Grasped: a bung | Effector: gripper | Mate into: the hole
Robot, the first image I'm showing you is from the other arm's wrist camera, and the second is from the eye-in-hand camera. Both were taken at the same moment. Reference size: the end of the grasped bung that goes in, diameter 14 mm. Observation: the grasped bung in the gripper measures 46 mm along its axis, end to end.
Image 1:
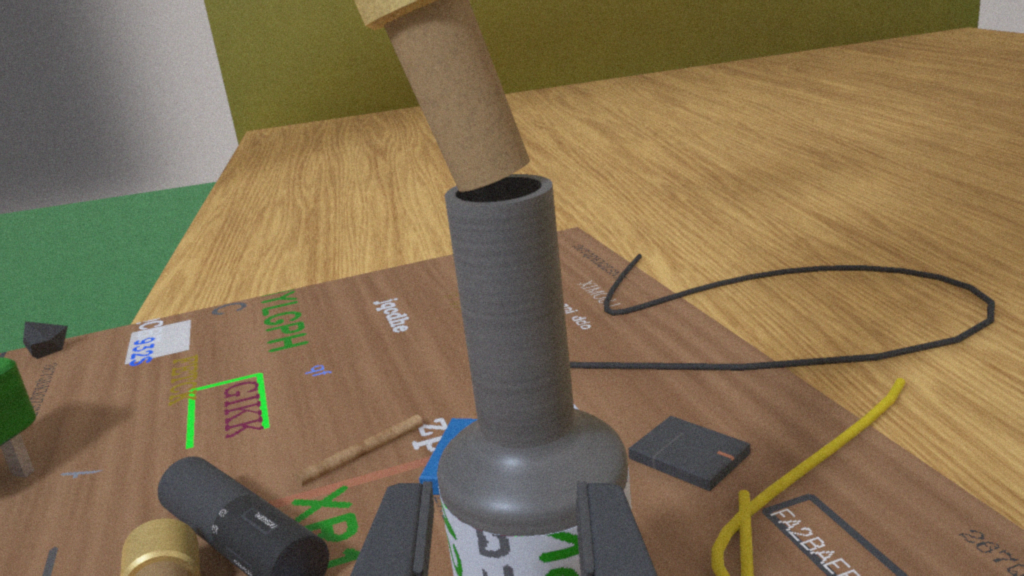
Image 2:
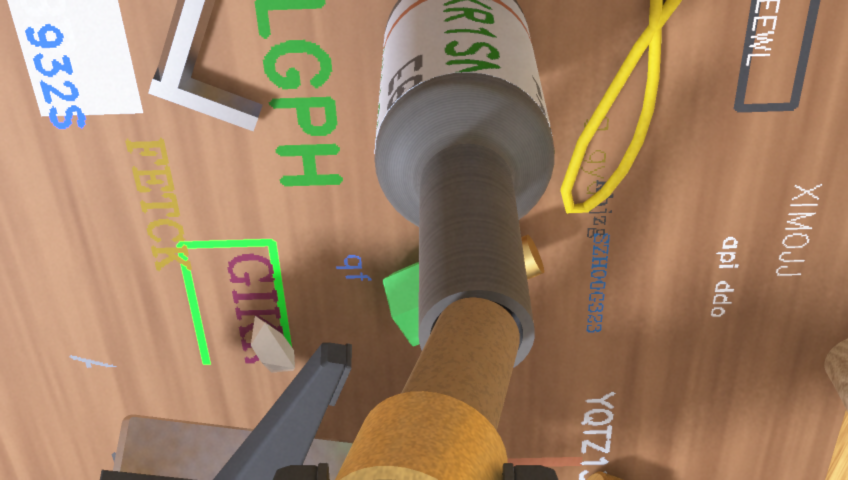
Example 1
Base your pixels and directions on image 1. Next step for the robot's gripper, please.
Tilt the bung's tail end 16 degrees right and 5 degrees to the near side, pivoting on its leading end. Shift the bung 2 mm to the near side. Then guide it straight in.
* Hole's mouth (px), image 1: [498, 189]
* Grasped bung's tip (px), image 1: [494, 175]
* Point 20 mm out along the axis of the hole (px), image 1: [483, 68]
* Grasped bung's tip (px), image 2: [477, 334]
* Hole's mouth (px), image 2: [476, 335]
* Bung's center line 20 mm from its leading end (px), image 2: [449, 409]
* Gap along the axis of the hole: 2 mm
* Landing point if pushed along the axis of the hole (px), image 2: [477, 326]
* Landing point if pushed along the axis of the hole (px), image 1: [495, 186]
